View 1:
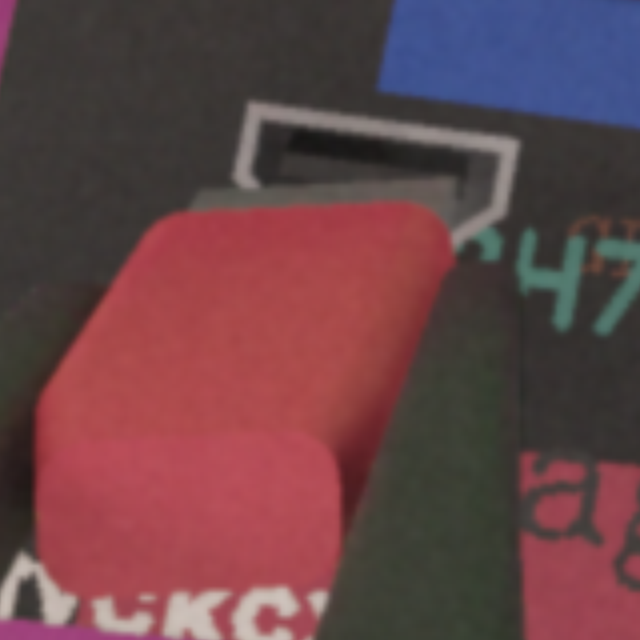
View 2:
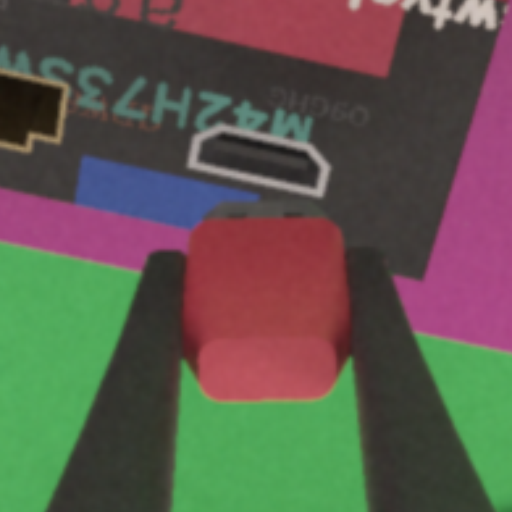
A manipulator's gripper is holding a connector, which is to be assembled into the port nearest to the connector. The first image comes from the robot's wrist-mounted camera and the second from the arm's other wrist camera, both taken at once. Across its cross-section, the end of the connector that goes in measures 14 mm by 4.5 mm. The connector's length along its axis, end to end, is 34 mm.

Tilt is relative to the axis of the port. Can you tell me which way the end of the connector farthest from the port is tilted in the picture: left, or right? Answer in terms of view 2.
Right
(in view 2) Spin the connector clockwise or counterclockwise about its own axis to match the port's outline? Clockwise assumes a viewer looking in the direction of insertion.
clockwise
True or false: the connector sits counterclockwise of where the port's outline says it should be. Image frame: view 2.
True.
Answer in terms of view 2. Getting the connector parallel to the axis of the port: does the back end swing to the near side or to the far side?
far side
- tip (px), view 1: (329, 222)
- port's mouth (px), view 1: (373, 179)
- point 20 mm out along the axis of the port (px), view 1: (356, 251)
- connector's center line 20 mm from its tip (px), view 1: (255, 375)
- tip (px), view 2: (265, 217)
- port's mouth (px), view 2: (260, 158)
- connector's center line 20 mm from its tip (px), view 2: (266, 300)
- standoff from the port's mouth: 12 mm
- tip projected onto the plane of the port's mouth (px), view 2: (276, 159)
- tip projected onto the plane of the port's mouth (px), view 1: (341, 179)
